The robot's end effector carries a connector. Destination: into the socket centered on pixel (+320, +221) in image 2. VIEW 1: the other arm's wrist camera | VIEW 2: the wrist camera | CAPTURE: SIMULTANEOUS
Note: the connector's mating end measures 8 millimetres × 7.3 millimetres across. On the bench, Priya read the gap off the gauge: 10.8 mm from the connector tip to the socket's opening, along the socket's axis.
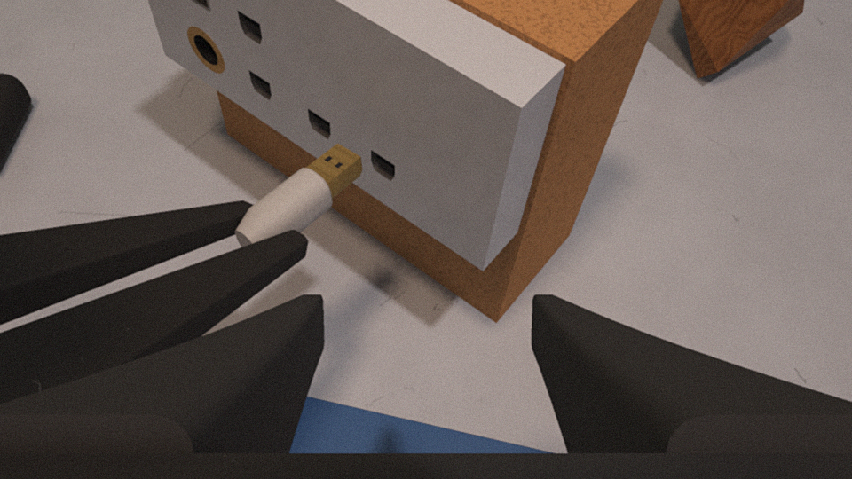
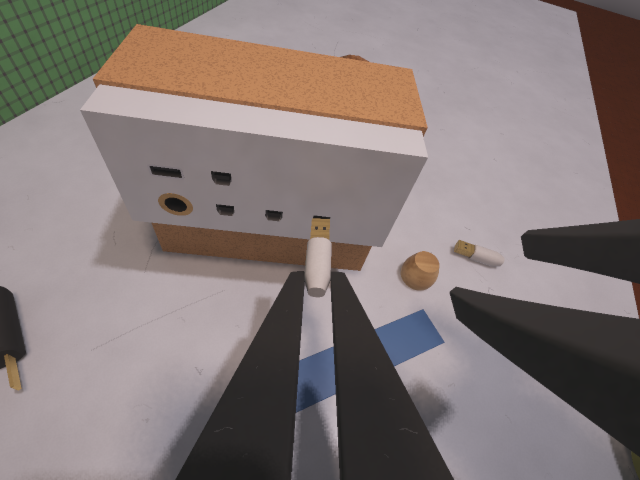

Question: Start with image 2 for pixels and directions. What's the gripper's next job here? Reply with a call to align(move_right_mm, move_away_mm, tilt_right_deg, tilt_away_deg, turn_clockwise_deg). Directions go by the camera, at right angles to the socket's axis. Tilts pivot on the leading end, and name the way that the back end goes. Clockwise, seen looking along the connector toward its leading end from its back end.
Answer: align(-0.1, 11.3, 1, 2, 8)
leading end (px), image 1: (351, 160)
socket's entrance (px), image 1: (382, 166)
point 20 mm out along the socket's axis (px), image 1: (332, 212)
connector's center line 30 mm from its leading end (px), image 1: (261, 231)
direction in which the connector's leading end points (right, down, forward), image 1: [0.64, -0.60, 0.48]
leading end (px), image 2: (320, 223)
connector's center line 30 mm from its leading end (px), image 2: (317, 281)
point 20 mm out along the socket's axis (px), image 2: (319, 254)
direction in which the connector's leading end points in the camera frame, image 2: [0.05, -0.79, 0.61]
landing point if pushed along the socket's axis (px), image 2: (321, 205)
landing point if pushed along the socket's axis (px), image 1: (379, 136)
